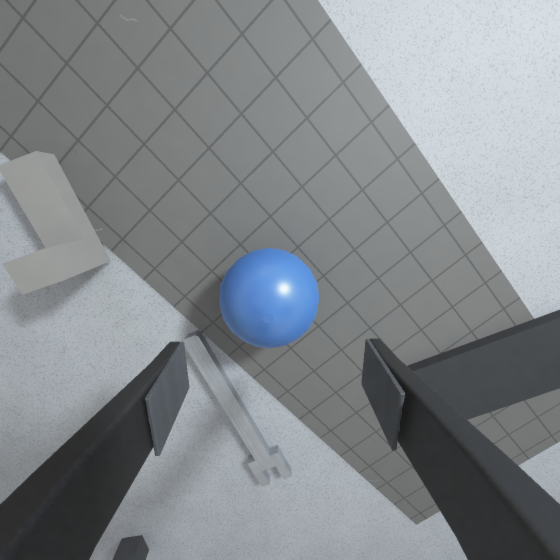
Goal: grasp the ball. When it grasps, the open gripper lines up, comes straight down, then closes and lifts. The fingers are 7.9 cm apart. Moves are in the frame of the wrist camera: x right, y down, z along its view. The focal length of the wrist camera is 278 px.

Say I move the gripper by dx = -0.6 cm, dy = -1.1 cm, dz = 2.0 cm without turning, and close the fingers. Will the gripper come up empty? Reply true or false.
true

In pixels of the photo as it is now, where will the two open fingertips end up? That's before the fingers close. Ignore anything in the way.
(189, 331) and (340, 329)

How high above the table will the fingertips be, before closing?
6.9 cm

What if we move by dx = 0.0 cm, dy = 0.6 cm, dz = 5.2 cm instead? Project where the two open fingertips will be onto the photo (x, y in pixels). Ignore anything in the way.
(214, 349) and (338, 347)

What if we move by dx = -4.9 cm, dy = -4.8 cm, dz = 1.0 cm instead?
(93, 259) and (257, 257)

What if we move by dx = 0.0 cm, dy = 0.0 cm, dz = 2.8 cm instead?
(204, 349) and (347, 346)

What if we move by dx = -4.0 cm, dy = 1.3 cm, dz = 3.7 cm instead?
(139, 367) and (276, 365)
